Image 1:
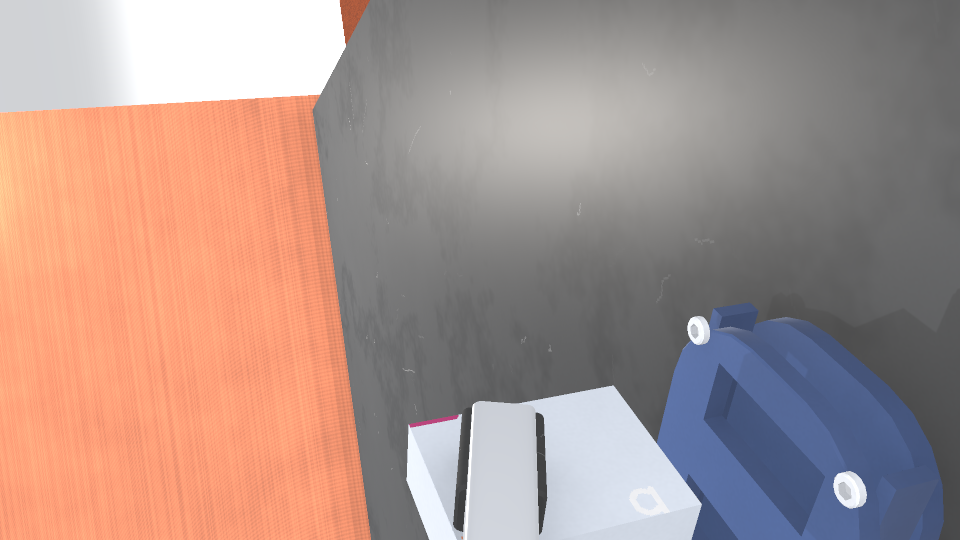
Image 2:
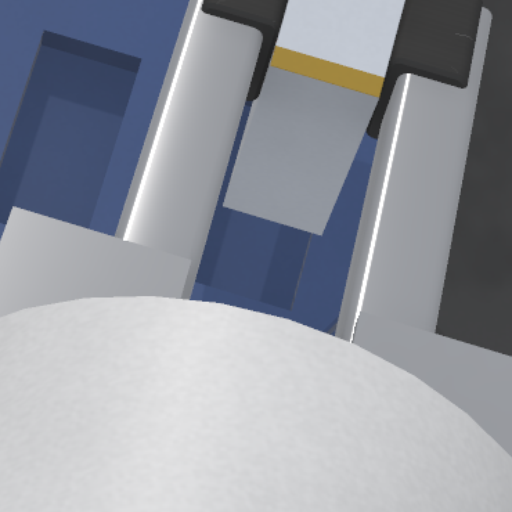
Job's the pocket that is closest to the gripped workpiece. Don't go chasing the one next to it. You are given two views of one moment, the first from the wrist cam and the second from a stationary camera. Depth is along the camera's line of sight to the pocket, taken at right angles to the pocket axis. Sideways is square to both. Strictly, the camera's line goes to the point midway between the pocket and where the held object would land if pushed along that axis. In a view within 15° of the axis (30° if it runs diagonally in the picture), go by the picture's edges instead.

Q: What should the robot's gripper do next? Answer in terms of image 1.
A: It's lined up and straight, so slide it straight in.
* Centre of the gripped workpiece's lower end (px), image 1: [647, 468]
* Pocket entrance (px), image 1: [758, 445]
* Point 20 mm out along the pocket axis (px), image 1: [661, 467]
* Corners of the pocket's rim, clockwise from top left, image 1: [719, 362], [825, 476], [801, 536], [703, 419]
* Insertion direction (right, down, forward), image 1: [0.94, -0.12, 0.32]
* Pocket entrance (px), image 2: [267, 197]
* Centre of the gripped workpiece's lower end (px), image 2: [299, 123]
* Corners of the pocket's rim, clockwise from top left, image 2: [244, 89], [343, 118], [291, 311], [188, 280]
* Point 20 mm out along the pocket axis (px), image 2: [291, 132]
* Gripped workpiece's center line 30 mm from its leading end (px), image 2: [340, 11]
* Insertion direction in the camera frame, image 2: [-0.05, 0.46, 0.89]
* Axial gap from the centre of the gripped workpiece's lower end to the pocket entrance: 22.8 mm
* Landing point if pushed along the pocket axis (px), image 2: [271, 198]
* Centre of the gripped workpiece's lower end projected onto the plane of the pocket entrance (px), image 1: [758, 442]
